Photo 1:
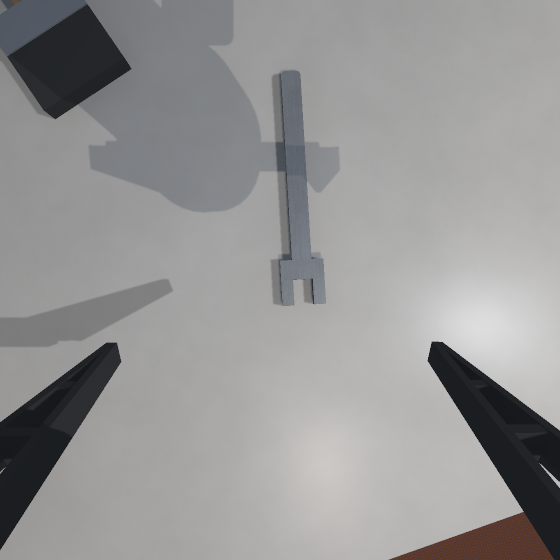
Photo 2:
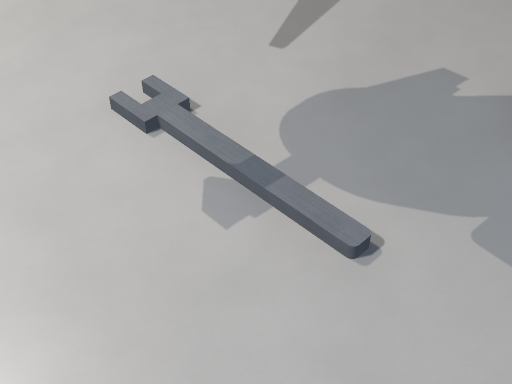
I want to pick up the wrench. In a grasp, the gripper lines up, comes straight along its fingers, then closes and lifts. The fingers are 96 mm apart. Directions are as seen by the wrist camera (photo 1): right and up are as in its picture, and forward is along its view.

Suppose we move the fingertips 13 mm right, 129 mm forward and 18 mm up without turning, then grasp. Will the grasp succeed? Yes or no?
Yes

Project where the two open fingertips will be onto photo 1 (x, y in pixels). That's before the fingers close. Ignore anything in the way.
(228, 286) and (366, 286)

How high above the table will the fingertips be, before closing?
7 mm

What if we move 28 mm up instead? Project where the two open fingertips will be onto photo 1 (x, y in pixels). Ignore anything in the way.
(119, 259) and (429, 260)

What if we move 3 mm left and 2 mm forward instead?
(112, 351) and (418, 350)

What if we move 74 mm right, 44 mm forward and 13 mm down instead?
(335, 360) and (551, 359)
